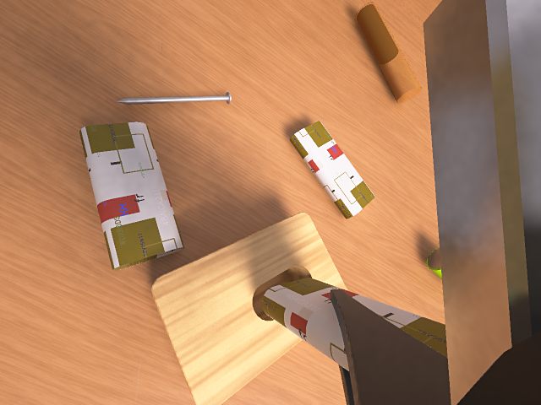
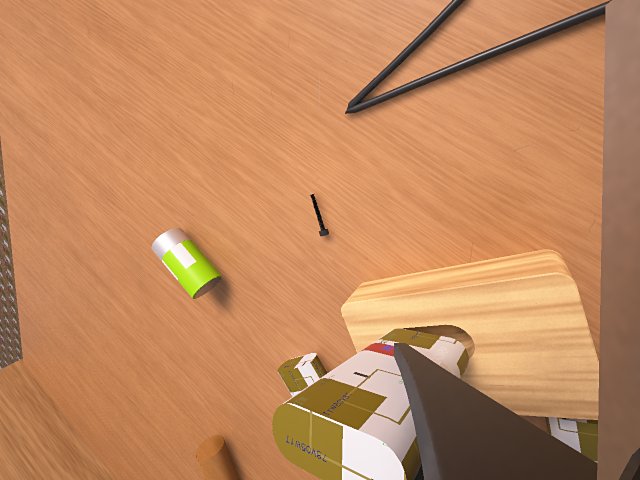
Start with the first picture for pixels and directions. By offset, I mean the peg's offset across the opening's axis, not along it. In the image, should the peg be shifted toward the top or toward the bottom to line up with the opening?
Toward the top

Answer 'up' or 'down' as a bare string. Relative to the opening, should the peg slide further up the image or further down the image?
up

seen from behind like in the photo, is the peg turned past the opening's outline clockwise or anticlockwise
clockwise

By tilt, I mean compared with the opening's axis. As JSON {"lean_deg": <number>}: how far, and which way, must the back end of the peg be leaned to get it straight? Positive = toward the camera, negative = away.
{"lean_deg": 7.6}

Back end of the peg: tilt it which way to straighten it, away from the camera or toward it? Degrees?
Toward the camera, 7.6°

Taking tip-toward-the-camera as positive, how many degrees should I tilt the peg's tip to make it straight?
-7.6 degrees

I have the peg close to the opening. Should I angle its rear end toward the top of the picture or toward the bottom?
Top

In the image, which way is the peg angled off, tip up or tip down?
Tip up
